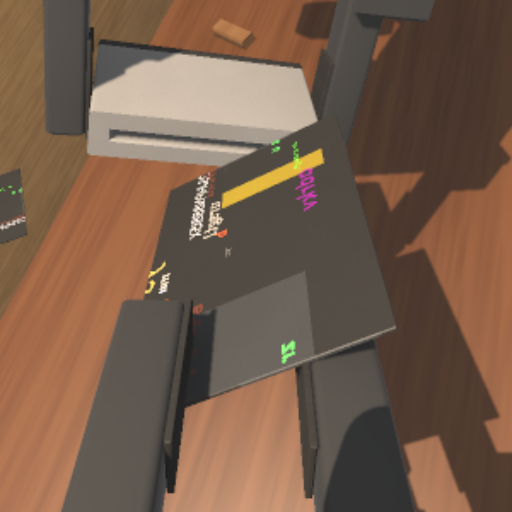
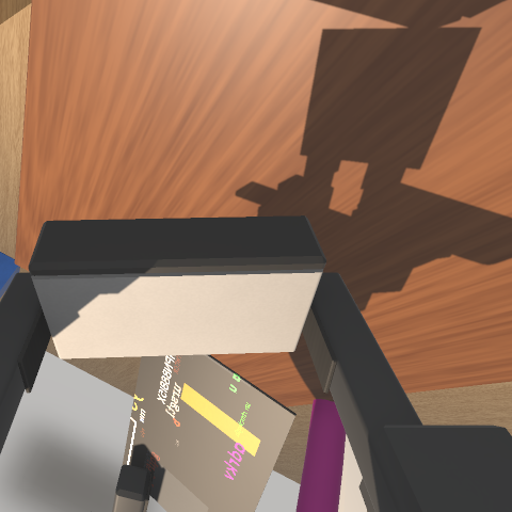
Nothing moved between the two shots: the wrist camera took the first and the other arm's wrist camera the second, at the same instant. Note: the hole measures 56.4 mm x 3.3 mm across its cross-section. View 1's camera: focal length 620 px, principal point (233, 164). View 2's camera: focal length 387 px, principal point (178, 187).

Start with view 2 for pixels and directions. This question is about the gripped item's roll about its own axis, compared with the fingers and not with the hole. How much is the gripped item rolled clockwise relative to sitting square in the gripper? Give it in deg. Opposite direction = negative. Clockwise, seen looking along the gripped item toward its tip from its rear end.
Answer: -29
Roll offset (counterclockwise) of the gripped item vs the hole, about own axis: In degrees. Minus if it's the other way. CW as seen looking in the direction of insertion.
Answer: 40
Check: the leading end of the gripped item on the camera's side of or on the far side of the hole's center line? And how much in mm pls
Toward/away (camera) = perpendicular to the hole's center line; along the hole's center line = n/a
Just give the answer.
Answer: Camera's side, 3.5 mm
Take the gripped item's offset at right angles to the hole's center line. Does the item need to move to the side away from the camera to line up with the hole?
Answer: Yes
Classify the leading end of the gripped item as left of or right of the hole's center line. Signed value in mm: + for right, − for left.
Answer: 12.2
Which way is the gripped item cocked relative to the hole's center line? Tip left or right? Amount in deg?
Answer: Right, 8°
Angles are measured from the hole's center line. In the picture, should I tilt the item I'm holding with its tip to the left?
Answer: Yes
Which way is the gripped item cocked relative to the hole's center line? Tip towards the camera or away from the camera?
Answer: Away
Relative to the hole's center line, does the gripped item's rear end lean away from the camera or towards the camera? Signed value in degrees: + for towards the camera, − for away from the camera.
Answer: 15
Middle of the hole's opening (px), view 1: (206, 144)
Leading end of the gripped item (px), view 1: (250, 154)
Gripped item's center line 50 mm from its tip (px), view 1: (248, 256)
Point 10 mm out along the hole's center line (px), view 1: (208, 166)
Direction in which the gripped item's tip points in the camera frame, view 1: [0.03, -0.46, 0.89]
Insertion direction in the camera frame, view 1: [-0.09, -0.67, 0.73]
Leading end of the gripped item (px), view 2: (214, 358)
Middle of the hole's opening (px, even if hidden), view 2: (177, 329)
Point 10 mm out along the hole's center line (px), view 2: (177, 347)
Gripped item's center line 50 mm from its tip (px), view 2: (186, 458)
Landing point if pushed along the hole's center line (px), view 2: (216, 343)
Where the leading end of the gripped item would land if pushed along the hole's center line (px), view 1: (247, 135)
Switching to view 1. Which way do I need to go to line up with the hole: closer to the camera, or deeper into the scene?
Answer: Deeper into the scene.
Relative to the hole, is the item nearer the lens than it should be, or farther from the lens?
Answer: Nearer
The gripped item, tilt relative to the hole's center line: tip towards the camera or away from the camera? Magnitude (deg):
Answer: Away, 16°
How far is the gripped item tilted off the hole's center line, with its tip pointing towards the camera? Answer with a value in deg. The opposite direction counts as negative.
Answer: -16
